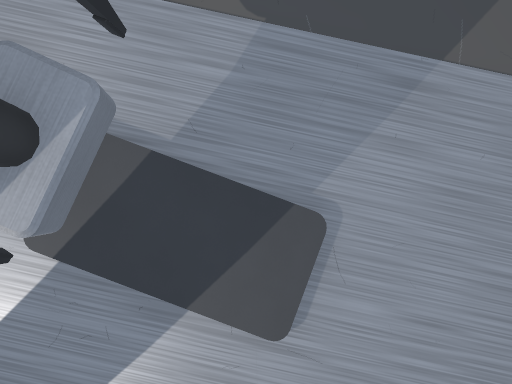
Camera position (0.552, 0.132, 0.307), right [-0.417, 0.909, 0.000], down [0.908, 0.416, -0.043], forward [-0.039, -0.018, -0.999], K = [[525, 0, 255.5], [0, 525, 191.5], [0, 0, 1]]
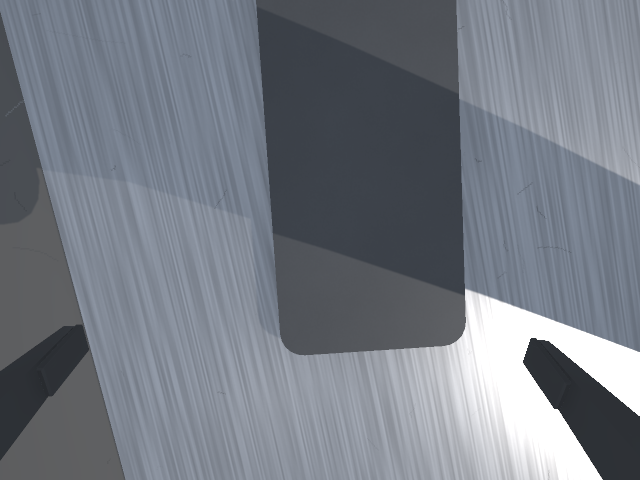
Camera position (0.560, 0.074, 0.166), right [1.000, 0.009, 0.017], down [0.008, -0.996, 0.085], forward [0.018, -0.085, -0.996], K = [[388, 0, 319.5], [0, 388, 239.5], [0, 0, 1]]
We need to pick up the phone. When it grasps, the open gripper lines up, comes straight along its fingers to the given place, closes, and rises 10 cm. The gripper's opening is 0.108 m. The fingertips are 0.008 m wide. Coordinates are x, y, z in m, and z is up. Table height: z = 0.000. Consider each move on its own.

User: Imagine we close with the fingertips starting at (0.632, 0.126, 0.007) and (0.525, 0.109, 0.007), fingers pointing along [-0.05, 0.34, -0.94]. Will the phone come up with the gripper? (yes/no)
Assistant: yes

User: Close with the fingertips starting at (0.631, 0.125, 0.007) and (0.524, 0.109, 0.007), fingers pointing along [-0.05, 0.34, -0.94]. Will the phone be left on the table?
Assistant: No

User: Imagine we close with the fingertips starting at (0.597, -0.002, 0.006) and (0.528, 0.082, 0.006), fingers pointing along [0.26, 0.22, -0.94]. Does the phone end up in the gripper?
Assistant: No

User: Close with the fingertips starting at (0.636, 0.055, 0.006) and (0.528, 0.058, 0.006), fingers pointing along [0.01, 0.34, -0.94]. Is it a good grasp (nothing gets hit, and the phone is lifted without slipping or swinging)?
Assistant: Yes.

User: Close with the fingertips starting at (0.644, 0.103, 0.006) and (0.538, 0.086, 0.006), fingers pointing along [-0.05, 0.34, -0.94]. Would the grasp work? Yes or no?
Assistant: Yes
